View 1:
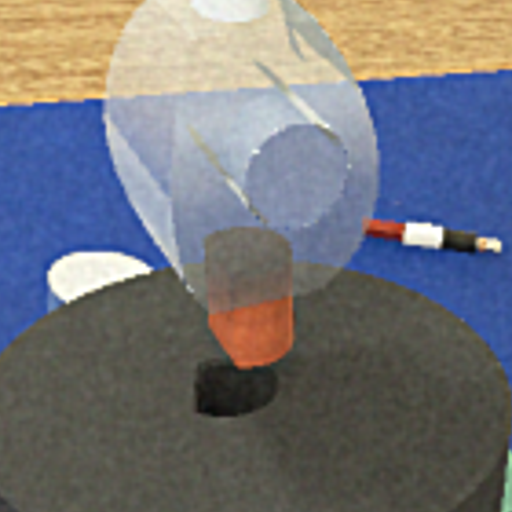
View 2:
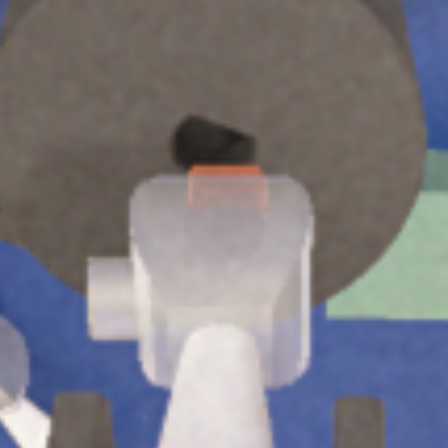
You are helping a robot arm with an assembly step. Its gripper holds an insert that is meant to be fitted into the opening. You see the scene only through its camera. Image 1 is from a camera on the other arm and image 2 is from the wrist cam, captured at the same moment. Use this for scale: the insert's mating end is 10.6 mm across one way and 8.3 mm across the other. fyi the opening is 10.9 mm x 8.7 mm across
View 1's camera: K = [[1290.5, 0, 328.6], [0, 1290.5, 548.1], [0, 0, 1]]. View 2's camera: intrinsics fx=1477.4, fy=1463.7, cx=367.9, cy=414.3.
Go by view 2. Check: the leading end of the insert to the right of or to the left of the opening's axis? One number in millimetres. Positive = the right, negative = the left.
1.9

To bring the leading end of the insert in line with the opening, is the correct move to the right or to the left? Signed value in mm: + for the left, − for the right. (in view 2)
1.9

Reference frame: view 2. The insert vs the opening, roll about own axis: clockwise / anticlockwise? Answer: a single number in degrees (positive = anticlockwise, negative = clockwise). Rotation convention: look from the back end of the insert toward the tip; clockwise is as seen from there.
24

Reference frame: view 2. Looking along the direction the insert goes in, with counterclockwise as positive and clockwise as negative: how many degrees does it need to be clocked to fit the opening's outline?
-24°

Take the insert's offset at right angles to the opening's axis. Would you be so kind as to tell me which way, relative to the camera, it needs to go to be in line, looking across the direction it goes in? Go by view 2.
Toward the camera

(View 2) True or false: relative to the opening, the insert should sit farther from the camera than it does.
False
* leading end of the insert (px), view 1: (247, 341)
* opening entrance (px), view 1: (227, 386)
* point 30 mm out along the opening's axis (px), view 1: (211, 132)
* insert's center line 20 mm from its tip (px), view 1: (239, 177)
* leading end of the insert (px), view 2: (227, 183)
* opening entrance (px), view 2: (213, 146)
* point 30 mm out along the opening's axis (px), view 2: (211, 271)
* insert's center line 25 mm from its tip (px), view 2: (222, 288)
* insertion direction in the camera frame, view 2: [-0.07, -0.65, 0.76]
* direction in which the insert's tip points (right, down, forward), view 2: [-0.05, -0.64, 0.76]
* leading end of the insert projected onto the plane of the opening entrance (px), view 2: (227, 167)
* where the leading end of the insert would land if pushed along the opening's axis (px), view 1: (249, 371)
